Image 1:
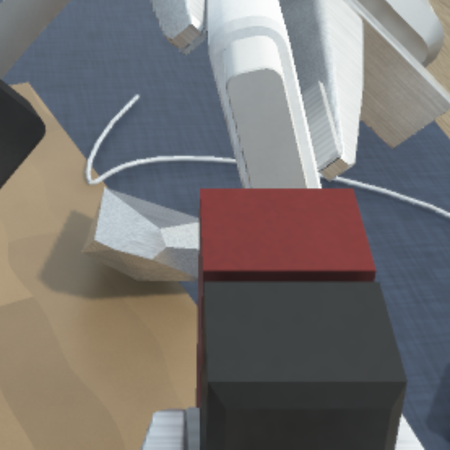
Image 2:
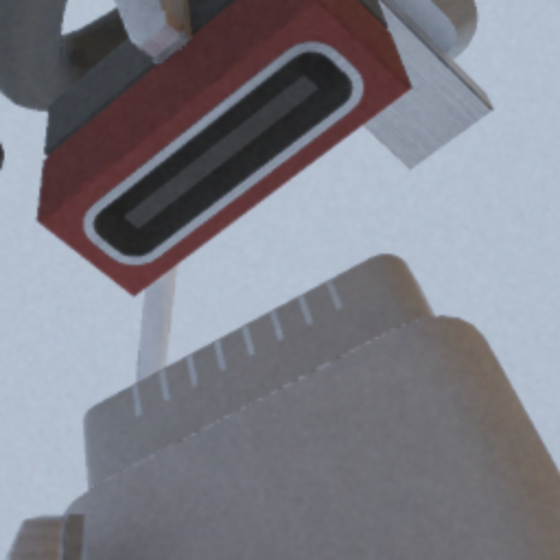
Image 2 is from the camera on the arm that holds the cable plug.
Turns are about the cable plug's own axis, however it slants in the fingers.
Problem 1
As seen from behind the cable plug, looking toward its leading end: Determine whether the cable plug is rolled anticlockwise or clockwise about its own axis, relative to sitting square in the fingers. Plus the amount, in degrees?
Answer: anticlockwise, 30°
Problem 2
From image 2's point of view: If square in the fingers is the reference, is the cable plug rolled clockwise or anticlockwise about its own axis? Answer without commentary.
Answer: anticlockwise
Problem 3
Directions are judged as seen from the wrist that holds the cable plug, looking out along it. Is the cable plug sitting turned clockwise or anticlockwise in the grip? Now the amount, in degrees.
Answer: anticlockwise, 30°
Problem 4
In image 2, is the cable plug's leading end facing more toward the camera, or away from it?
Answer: away
